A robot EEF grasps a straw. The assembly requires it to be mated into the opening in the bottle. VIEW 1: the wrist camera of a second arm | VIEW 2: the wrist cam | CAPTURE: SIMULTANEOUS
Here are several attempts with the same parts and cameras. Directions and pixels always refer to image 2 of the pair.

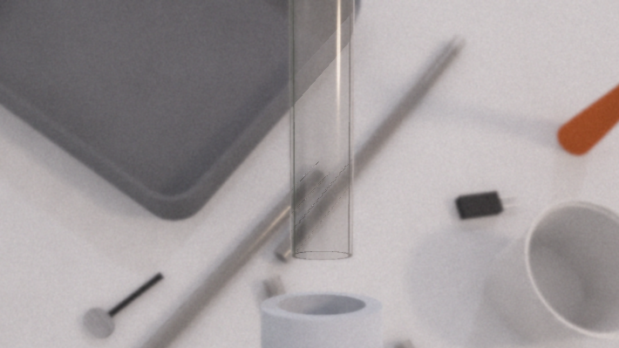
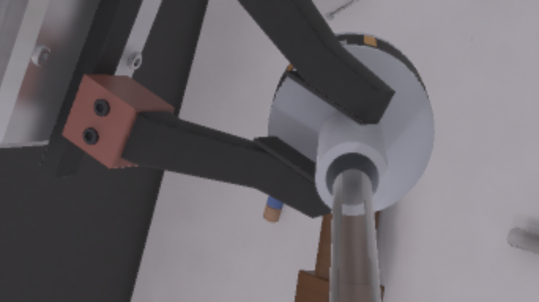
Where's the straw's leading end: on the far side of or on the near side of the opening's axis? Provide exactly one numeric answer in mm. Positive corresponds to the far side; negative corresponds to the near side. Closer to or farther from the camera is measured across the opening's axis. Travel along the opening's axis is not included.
0.0
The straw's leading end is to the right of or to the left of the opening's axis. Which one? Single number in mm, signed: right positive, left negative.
0.0
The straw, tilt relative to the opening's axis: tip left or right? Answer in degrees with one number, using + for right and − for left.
0.0
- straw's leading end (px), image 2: [352, 188]
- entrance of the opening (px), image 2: [352, 179]

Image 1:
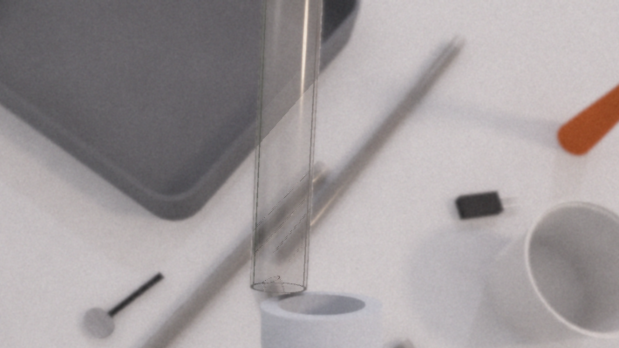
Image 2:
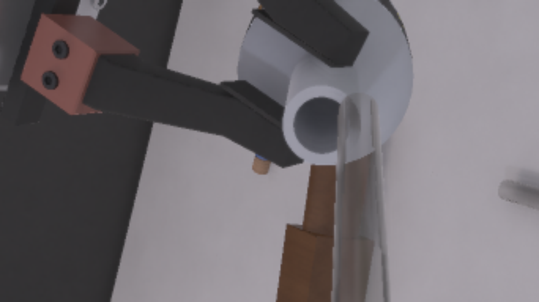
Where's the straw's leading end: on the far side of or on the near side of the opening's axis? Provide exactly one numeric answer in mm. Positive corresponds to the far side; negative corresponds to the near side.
-3.2
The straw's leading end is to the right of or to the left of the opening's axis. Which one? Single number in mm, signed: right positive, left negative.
7.6
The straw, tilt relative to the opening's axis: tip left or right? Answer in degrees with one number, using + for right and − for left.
0.2
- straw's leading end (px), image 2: [358, 112]
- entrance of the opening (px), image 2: [321, 125]
